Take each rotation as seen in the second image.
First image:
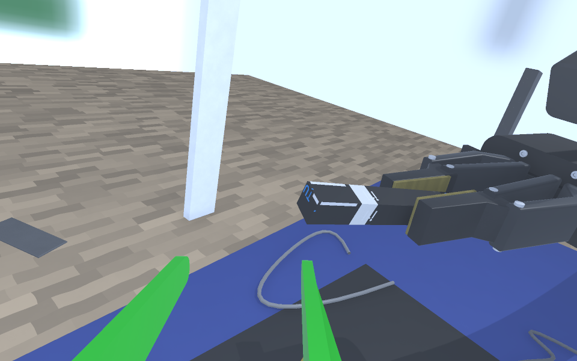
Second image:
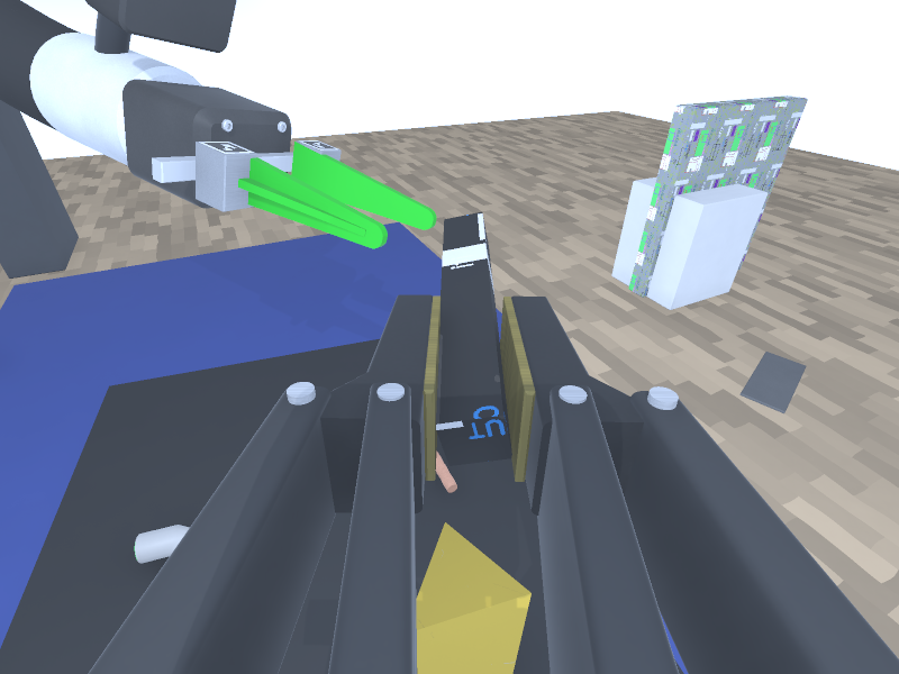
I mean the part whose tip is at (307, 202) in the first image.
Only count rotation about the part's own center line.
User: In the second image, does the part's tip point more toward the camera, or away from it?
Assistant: away
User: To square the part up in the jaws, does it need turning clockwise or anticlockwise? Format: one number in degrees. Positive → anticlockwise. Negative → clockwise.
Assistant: -13
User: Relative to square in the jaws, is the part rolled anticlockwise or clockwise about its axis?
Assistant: anticlockwise
